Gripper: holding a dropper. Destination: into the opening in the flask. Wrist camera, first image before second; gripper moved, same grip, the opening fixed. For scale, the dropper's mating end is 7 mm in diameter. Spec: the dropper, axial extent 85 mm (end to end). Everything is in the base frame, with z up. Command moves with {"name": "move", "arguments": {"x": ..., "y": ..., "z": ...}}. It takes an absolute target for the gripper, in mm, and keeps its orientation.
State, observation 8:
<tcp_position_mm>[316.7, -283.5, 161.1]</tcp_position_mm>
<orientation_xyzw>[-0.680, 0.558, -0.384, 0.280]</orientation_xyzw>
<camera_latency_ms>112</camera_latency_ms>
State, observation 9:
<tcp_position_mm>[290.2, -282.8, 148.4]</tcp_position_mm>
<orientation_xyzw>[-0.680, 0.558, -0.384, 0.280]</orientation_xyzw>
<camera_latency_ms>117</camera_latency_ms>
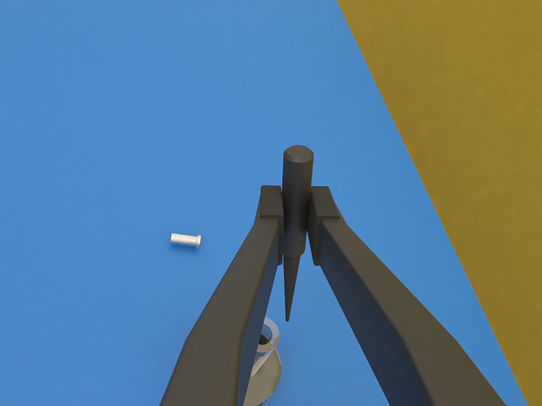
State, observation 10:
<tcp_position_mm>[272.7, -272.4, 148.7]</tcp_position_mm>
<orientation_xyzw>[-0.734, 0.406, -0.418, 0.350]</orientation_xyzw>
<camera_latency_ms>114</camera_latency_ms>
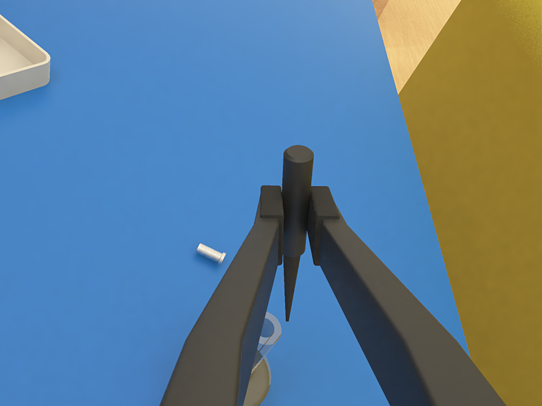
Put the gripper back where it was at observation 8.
{"name": "move", "arguments": {"x": 316.7, "y": -283.5, "z": 161.1}}
